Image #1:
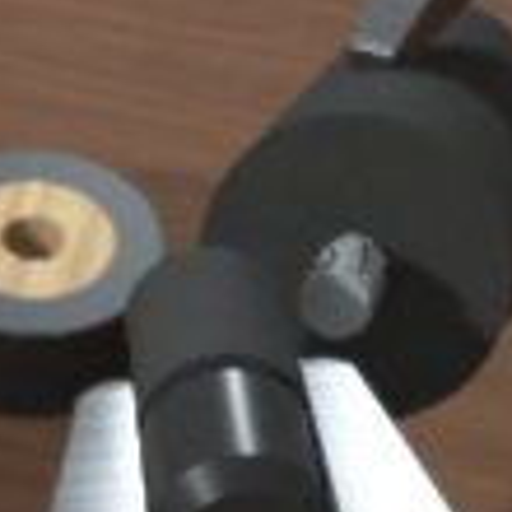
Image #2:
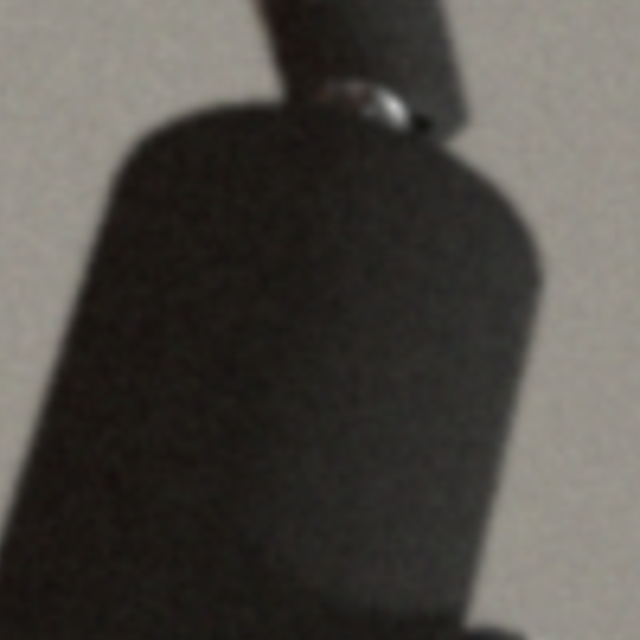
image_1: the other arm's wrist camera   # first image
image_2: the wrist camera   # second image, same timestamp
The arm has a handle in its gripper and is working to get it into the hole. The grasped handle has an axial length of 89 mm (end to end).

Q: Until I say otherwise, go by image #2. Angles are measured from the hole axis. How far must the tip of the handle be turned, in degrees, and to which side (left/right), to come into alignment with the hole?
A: 21 degrees, left
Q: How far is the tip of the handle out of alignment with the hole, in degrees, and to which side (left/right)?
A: 21 degrees, right
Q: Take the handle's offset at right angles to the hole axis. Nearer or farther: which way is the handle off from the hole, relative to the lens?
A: Nearer
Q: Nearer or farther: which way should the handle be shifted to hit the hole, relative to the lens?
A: Farther
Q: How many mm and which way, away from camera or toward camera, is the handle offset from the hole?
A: 11.2 mm toward the camera.
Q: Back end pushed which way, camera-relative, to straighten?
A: Away from the camera.
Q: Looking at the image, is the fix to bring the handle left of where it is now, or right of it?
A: The fix is to bring it right.
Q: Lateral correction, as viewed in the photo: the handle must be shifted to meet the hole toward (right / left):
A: Right
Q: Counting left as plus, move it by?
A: -1.1 mm
